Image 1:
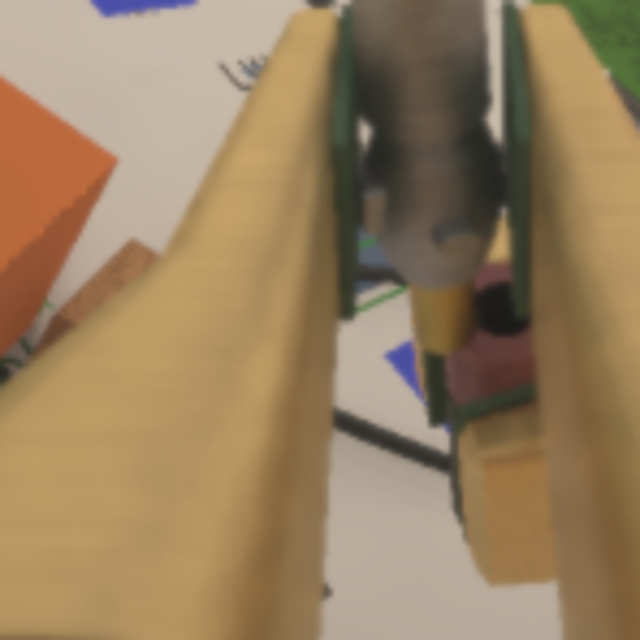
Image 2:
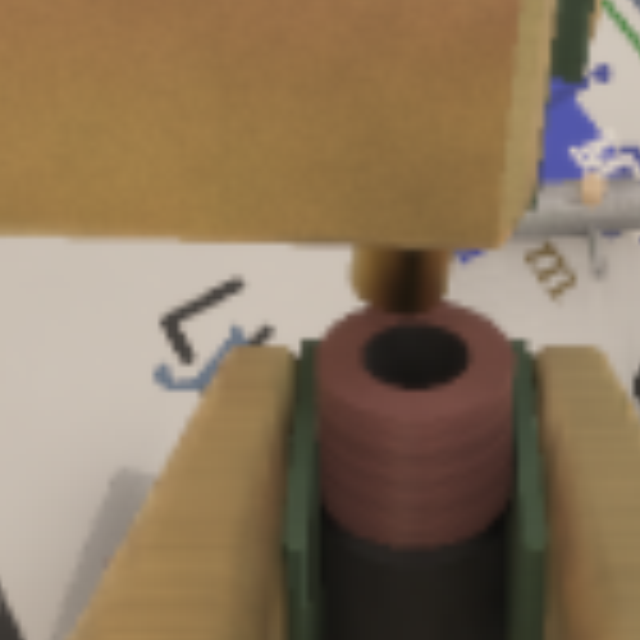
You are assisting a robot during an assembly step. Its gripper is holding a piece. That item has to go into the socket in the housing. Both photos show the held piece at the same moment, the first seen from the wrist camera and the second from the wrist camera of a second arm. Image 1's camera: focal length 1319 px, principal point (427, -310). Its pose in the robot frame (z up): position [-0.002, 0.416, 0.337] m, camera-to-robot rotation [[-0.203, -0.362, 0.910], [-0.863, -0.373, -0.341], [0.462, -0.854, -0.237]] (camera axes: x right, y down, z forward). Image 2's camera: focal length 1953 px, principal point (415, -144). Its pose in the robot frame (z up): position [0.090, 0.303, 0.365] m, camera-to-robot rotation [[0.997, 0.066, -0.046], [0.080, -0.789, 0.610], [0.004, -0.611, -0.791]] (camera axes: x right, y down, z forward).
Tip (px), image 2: (396, 286)
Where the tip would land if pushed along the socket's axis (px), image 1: (446, 335)
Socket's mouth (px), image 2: (415, 355)
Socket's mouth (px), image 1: (503, 309)
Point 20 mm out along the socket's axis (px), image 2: (415, 34)
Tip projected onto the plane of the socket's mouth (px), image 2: (396, 295)
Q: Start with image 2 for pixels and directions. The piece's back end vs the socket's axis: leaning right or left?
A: Right
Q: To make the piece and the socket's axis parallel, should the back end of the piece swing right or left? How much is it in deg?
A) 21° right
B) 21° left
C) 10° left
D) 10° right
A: C
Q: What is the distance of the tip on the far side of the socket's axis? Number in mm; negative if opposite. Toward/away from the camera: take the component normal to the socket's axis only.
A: 6
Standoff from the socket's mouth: 1 mm
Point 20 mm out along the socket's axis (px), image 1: (502, 142)
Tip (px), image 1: (446, 330)
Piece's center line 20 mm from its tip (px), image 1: (429, 137)
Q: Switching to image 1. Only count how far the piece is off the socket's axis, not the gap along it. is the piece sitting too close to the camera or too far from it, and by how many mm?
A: too close to the camera, 3 mm
